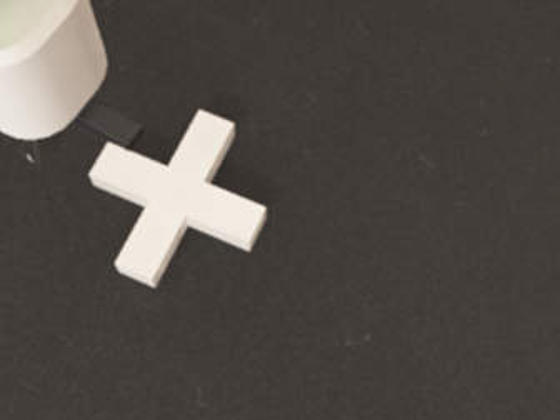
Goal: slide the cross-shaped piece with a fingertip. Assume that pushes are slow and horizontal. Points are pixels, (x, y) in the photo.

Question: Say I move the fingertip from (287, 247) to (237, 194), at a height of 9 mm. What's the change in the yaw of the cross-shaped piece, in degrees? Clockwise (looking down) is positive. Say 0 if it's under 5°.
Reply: -11
